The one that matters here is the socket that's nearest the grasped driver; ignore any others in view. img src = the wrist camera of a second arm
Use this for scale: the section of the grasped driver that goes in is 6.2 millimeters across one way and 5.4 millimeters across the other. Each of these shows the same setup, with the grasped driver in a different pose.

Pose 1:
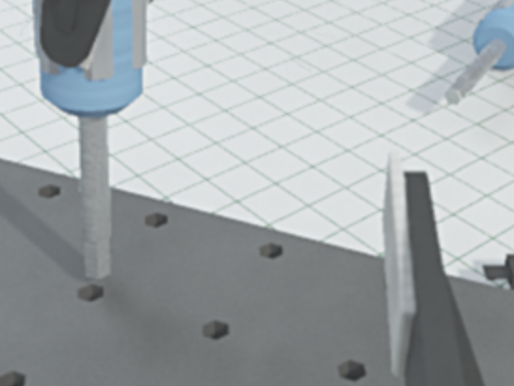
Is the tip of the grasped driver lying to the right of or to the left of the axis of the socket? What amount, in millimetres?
right, 2.0 mm
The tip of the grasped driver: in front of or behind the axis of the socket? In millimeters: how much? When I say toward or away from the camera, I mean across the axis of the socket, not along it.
behind, 3.0 mm
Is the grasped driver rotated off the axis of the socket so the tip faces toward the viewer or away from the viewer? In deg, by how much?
toward, 5 deg
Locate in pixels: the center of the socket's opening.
(91, 292)
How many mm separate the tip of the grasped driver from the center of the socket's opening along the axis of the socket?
3.0 mm

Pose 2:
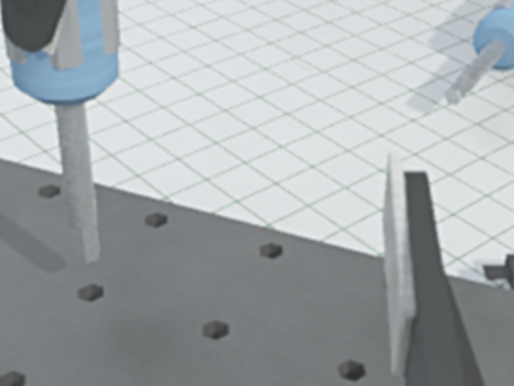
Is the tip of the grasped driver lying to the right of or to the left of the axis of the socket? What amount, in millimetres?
0.0 mm
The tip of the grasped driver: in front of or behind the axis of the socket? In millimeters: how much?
0.0 mm
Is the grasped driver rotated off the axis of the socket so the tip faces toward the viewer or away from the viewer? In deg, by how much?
0 deg
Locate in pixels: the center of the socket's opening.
(91, 292)
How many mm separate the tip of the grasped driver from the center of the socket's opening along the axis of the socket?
10.2 mm
